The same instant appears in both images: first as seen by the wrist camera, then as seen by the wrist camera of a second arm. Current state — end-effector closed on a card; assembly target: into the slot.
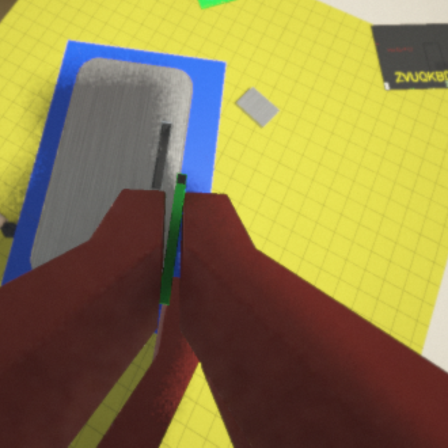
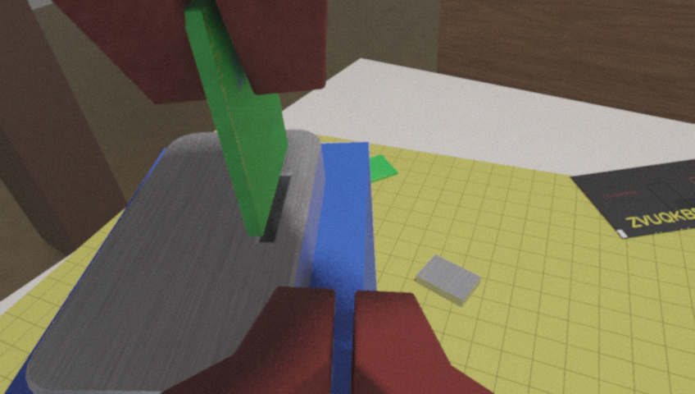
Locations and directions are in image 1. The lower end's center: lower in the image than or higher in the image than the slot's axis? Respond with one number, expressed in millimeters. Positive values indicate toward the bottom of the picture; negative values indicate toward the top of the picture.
27.9
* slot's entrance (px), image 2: (275, 204)
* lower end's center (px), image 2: (271, 186)
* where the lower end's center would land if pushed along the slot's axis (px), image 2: (294, 290)

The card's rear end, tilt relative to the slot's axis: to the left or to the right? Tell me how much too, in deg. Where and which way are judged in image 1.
0°
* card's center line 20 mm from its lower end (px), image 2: (244, 71)
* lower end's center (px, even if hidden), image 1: (174, 233)

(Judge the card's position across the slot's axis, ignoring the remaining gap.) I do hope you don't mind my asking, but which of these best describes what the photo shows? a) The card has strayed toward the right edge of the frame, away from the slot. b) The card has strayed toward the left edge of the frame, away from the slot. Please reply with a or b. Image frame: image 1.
a

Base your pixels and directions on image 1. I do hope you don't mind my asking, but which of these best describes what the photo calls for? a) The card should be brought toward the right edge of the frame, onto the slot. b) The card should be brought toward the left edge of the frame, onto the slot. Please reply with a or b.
b

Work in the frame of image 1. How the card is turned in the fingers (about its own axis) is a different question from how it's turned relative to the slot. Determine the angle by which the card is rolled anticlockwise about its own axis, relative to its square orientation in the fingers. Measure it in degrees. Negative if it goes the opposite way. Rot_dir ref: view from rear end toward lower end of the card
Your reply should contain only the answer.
-6

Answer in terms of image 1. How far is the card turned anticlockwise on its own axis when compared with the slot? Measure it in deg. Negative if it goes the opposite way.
0
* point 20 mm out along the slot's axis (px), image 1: (159, 141)
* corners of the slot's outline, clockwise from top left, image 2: (277, 173), (290, 173), (273, 240), (258, 240)
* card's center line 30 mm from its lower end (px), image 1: (173, 235)
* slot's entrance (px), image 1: (161, 154)
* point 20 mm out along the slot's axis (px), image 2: (260, 135)
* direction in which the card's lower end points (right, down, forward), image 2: [0.08, 0.77, 0.63]
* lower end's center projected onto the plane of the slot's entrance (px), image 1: (173, 232)
